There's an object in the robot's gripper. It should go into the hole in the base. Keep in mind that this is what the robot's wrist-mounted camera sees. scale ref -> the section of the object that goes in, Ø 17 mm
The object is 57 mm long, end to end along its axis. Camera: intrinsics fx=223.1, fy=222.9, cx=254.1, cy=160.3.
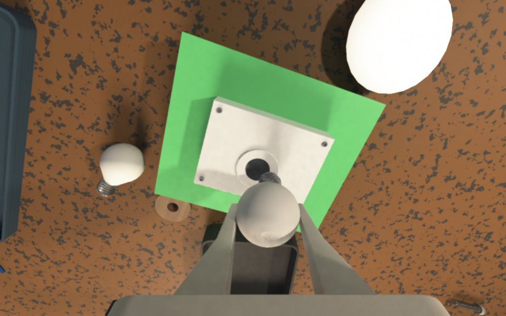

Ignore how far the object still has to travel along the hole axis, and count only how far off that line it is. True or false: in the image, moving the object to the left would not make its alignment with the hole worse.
True

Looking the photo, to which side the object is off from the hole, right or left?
Right

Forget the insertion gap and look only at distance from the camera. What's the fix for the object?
Move it toward the camera.

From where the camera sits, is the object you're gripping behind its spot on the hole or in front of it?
Behind

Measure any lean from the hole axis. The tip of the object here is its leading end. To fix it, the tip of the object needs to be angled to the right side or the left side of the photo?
It needs to be angled to the left side.

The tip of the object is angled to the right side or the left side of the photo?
It is angled to the right side.

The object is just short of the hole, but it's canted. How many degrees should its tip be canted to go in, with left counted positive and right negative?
+5°
